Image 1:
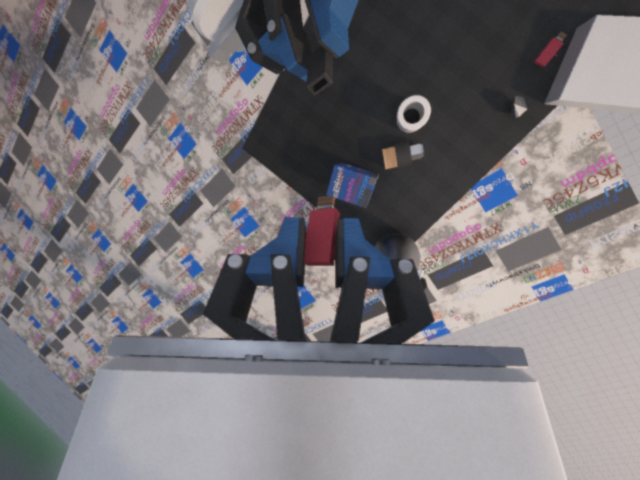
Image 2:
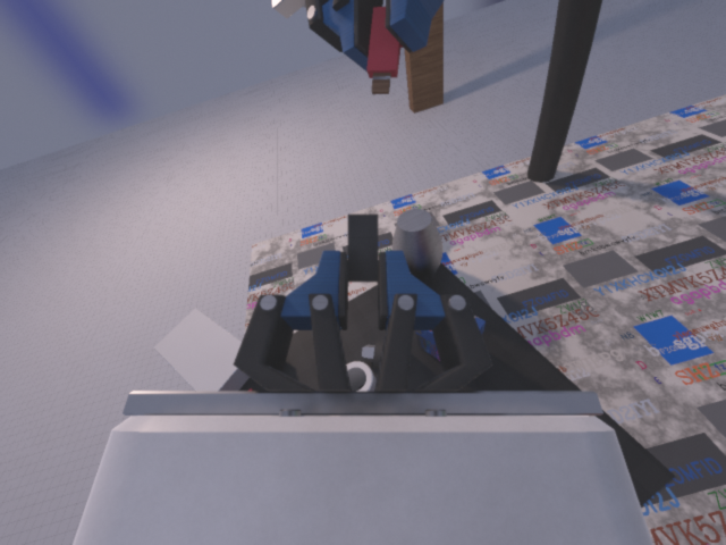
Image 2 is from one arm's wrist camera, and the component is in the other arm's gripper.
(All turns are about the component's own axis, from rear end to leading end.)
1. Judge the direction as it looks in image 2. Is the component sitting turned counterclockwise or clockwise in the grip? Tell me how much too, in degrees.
Clockwise, 25°

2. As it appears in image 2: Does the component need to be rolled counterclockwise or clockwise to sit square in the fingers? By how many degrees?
Counterclockwise, 25°

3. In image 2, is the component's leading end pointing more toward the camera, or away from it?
Toward

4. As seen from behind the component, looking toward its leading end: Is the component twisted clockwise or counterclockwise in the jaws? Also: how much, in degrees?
Counterclockwise, 25°

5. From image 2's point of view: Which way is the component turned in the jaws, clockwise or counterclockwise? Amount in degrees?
Clockwise, 25°
